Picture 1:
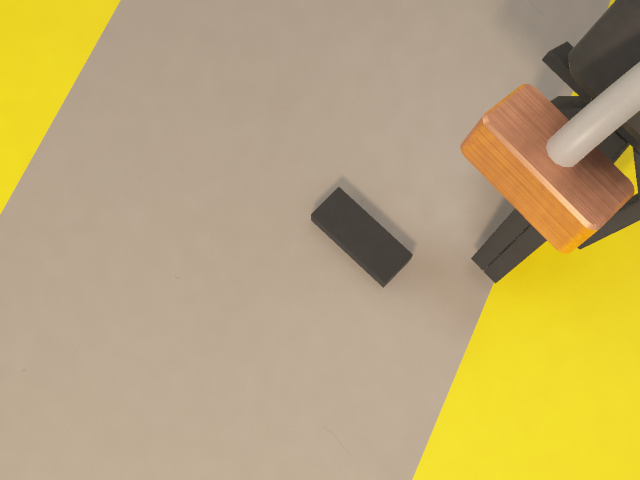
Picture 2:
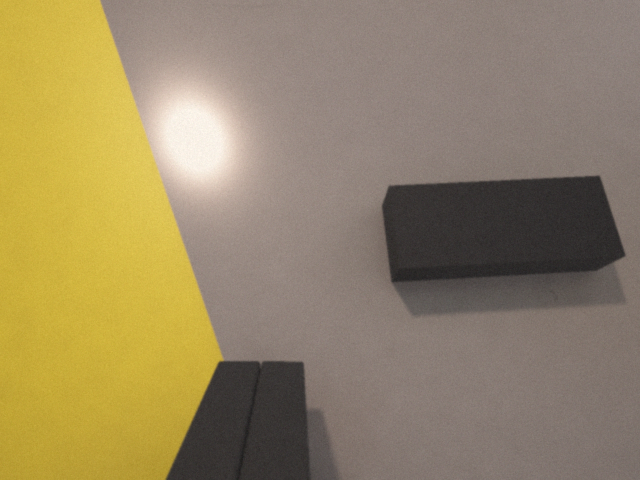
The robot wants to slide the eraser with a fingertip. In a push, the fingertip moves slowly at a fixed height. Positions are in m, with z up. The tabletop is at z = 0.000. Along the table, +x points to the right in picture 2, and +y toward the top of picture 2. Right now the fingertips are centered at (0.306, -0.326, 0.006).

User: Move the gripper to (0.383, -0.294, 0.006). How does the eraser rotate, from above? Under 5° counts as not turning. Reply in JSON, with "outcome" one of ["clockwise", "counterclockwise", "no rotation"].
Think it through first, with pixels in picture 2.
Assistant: The push goes from (261, 396) to (590, 253).
In picture 2, it goes mostly right.
The center of mass is at (495, 229).
The push's line passes below the center of mass.
Pushing right, below the center of mass, turns it counterclockwise.
Answer: {"outcome": "counterclockwise"}
